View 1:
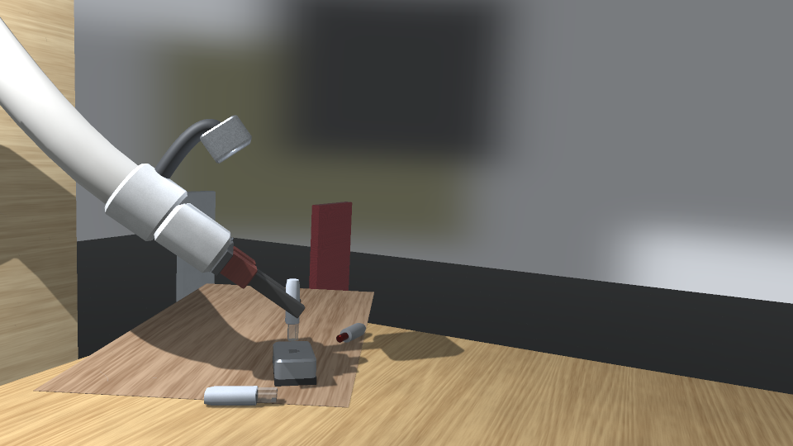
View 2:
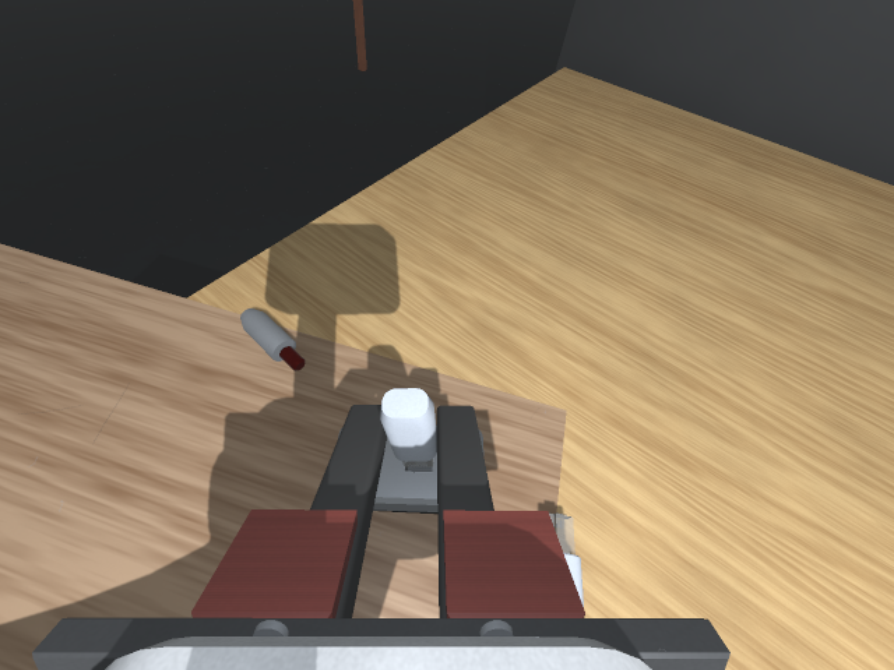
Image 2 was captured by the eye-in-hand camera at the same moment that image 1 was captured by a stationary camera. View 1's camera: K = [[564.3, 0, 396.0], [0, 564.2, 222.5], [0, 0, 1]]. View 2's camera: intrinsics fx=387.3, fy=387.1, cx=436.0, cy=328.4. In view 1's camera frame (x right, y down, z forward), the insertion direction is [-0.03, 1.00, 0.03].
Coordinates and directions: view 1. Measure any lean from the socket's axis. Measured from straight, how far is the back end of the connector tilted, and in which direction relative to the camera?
2°, away from the camera
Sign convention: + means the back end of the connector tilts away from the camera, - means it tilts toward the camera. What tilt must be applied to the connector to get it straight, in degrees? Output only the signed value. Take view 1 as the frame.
-2
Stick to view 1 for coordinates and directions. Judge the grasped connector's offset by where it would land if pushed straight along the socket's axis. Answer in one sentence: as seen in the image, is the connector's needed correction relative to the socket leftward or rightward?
Its needed correction is rightward.
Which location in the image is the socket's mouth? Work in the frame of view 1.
(292, 351)
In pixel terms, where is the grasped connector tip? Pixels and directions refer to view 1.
(291, 339)
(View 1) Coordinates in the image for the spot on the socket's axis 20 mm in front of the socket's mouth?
(293, 328)
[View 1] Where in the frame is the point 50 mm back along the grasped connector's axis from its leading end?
(293, 283)
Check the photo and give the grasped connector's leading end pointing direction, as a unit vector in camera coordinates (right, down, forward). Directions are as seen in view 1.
[-0.02, 1.00, 0.00]
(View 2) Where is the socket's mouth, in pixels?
(419, 463)
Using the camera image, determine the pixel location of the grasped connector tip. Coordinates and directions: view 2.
(418, 458)
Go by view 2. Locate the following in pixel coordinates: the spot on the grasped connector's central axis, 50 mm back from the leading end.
(406, 407)
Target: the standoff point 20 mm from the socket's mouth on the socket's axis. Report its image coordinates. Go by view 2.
(417, 448)
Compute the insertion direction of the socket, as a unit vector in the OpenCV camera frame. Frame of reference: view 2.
[0.00, 0.59, 0.81]
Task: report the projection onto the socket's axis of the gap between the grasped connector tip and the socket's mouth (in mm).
10 mm
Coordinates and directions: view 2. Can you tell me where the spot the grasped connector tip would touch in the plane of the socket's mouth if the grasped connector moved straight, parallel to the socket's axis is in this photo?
(419, 466)
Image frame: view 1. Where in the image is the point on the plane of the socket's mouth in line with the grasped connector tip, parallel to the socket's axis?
(291, 351)
